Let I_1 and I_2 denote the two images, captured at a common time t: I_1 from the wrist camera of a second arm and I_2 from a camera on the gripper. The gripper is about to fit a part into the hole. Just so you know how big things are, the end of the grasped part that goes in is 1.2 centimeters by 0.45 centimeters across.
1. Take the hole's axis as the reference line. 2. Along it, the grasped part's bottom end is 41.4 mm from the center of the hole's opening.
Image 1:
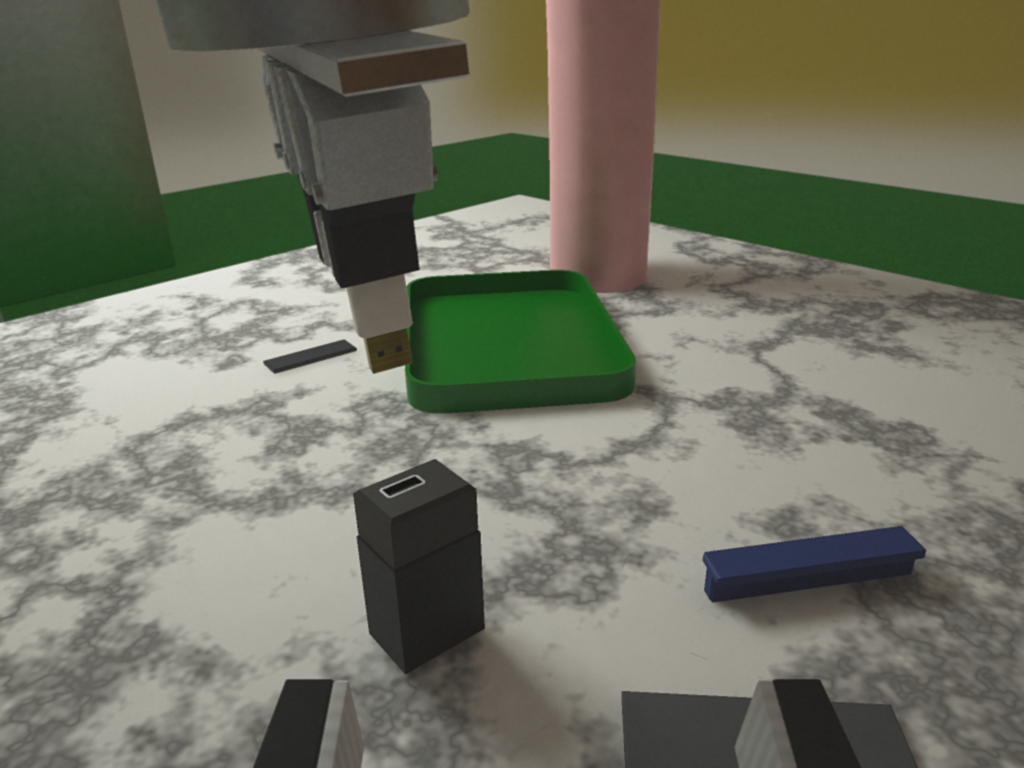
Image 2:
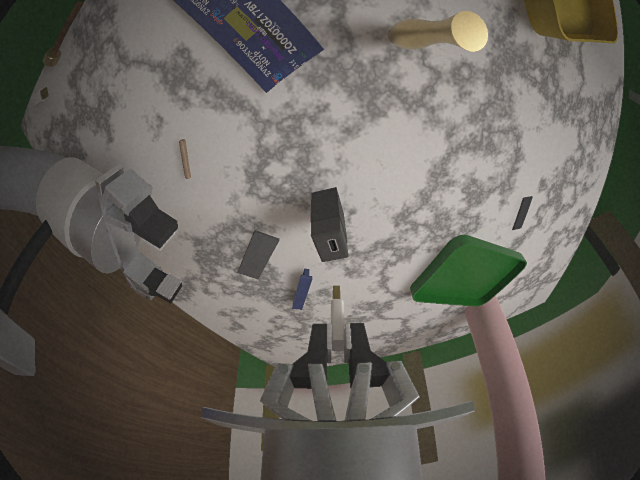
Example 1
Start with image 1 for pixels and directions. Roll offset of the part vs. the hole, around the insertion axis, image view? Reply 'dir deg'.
cw 15
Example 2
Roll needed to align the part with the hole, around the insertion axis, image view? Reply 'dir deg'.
ccw 15
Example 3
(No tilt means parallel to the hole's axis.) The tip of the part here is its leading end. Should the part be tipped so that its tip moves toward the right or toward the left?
Its tip should move toward the left.
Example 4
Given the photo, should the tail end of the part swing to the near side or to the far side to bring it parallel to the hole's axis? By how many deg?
Far side, 3 degrees
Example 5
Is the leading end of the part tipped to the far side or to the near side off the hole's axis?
Far side
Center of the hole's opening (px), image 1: (402, 486)
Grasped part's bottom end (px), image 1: (391, 365)
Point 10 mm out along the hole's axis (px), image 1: (400, 458)
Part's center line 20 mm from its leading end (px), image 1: (379, 302)
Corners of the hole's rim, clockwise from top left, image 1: (381, 489), (415, 475), (423, 482), (389, 496)
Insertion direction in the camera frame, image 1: [0.02, 0.90, 0.44]
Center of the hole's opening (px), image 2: (333, 245)
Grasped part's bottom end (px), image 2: (336, 290)
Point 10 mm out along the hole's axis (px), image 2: (333, 255)
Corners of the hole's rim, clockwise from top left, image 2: (328, 240), (334, 239), (338, 250), (332, 251)
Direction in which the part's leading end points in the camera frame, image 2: [0.00, -0.62, 0.78]
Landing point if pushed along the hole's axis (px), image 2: (333, 245)
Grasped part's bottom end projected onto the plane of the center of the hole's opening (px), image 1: (402, 486)
